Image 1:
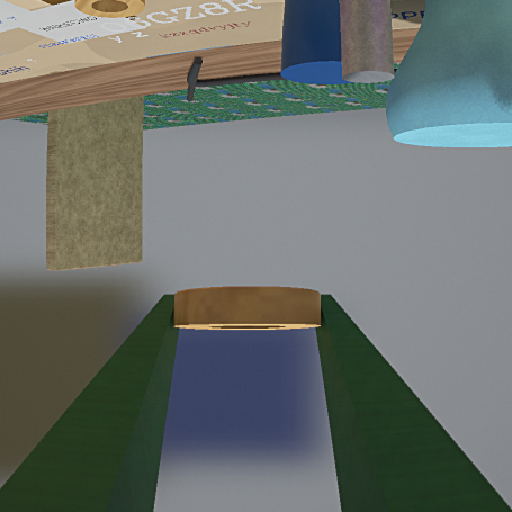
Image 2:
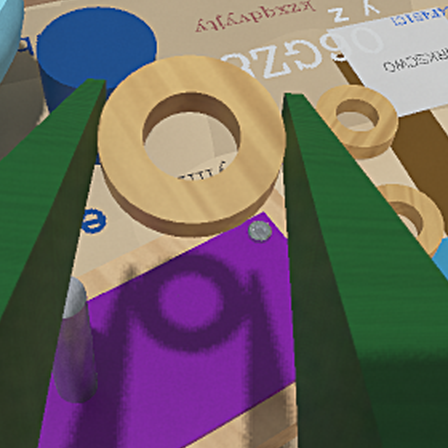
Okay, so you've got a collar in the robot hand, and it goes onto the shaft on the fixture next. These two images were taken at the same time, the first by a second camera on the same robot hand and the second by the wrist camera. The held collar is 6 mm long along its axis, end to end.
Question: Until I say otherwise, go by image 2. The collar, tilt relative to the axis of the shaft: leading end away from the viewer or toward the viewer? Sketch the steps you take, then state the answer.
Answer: If it were straight, the collar would be seen about 40° from end-on
It's seen about 26° from end-on
Its back end leans 40 - 26 = 14° toward the viewer, so its leading end points away from the viewer
Answer: Away
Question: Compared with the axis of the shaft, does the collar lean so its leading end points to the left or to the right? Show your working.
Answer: Leading end at (190, 153)
10 mm back along its center line: (192, 123)
If it were straight, that would be at (193, 109)
The difference has a component of 2.7 px to the left
At about 6.87 px/mm, that's 2.7 / 6.87 = 0.4 mm
Its back end leans asin(0.4 / 10) = 2° that way, so its leading end points to the right
Answer: Right
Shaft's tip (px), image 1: (368, 77)
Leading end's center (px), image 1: (247, 294)
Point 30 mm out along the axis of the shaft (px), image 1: (370, 235)
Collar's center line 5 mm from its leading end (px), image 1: (247, 320)
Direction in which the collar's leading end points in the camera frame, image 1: [0.00, -0.96, 0.27]
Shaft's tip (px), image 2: (60, 296)
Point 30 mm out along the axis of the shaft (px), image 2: (46, 205)
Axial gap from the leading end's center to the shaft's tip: 41.3 mm
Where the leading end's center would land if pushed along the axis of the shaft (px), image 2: (180, 287)
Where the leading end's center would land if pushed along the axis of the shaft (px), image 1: (247, 80)
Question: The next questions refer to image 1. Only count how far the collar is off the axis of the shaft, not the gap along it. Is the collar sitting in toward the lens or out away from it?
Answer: out
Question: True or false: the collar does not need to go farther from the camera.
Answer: True
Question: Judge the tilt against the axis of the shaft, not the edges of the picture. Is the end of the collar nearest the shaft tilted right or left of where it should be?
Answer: left
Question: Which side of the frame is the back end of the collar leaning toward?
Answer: Right
